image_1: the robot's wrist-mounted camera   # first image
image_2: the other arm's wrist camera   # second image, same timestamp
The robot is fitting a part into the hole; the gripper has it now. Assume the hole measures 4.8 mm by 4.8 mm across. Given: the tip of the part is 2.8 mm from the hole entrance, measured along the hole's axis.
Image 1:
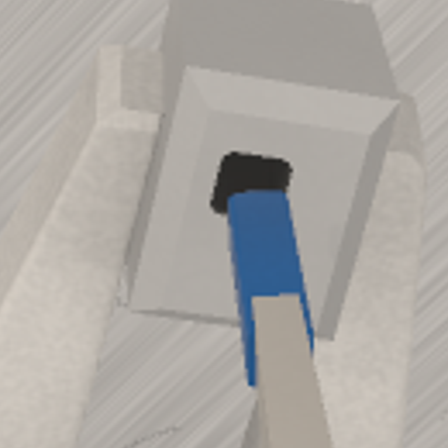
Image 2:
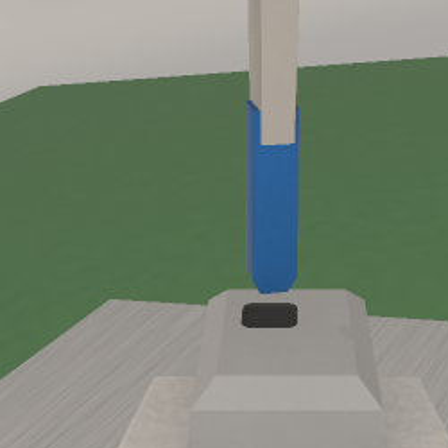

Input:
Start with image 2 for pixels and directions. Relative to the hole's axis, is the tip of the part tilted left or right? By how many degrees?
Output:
0°
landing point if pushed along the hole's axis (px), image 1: (253, 187)
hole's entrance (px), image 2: (269, 315)
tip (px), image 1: (256, 208)
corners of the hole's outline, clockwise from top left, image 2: (245, 304), (295, 304), (295, 326), (243, 326)
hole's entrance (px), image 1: (251, 187)
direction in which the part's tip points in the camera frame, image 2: [-0.01, 0.98, 0.18]
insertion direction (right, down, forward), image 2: [0.00, 0.98, 0.18]
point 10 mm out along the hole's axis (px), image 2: (269, 214)
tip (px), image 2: (271, 287)
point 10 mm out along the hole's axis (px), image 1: (262, 264)
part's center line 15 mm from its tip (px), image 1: (276, 333)
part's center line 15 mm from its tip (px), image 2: (272, 132)
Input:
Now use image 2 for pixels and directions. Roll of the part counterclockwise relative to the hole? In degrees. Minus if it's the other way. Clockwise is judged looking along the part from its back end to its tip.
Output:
14
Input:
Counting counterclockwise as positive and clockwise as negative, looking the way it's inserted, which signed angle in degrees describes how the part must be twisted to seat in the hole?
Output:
-14°
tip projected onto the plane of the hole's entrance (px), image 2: (271, 315)
